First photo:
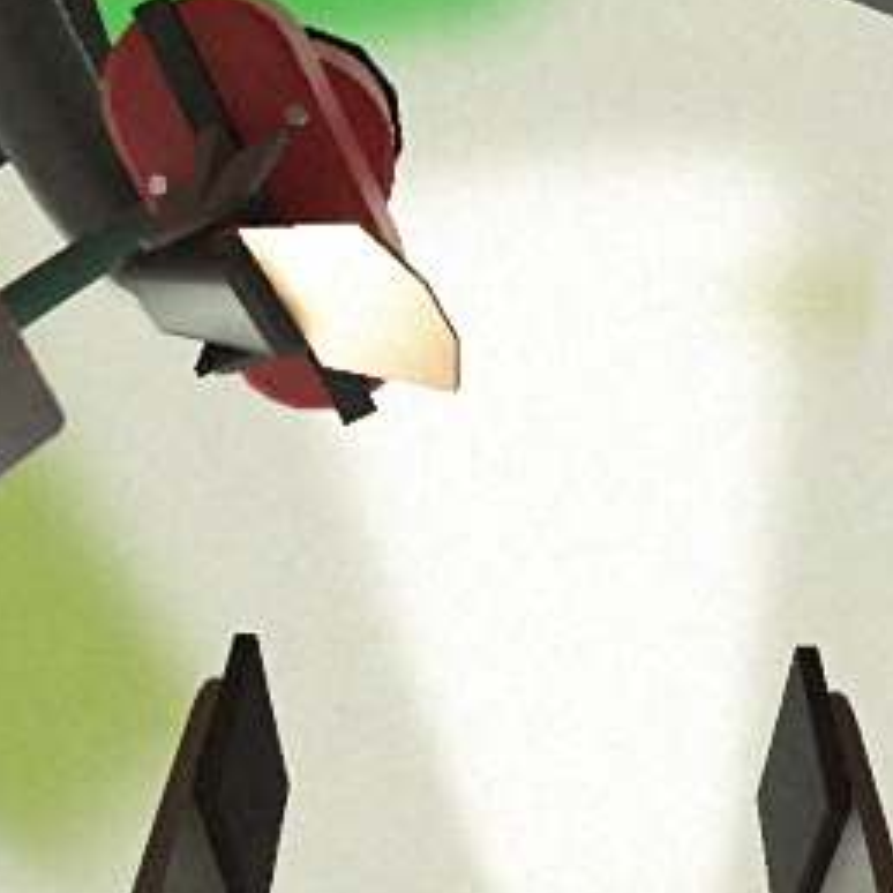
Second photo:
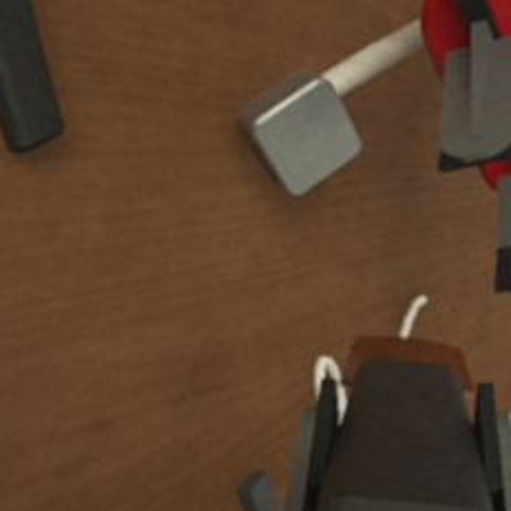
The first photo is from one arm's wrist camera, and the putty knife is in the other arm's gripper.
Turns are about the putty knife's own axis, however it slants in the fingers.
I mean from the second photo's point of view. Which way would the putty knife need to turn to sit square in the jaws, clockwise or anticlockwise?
Anticlockwise
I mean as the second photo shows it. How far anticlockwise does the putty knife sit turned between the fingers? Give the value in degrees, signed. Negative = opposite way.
-5
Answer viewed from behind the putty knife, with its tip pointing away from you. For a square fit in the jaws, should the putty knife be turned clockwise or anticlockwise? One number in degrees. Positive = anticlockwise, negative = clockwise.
5
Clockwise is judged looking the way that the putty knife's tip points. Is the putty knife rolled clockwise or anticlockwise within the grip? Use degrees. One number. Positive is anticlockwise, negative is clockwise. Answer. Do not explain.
-5
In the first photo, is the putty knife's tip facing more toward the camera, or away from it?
Toward
